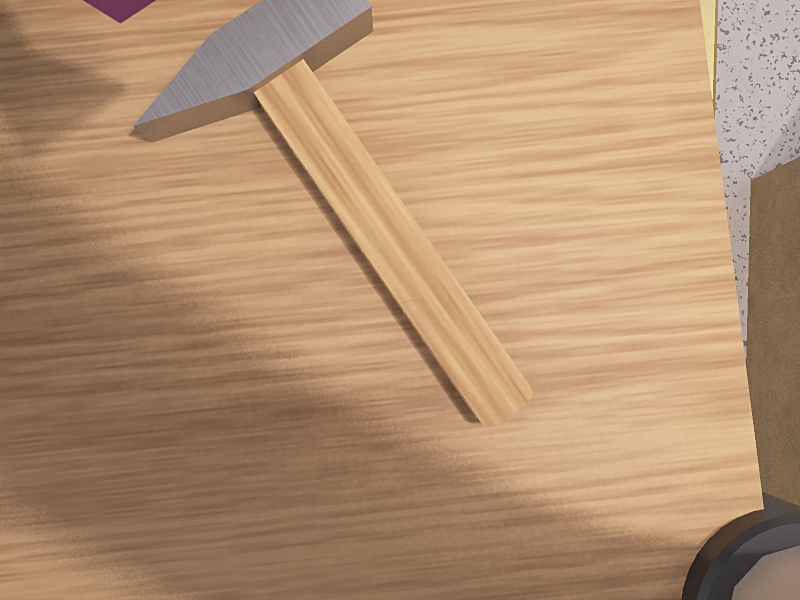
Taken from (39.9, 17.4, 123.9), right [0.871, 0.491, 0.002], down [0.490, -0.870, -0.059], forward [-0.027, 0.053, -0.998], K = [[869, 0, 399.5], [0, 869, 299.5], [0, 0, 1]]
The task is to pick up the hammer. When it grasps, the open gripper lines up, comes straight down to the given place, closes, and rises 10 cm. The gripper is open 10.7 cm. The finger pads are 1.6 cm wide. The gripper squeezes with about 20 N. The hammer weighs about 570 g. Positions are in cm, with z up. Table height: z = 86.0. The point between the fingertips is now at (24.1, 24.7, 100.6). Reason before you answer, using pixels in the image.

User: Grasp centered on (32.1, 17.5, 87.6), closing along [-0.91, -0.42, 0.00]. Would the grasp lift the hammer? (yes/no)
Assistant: Open fingertips: (110, 248) and (364, 269)
Their height above the table: 1.6 cm
Way in: a finger hits the hammer at (366, 256).
Answer: no
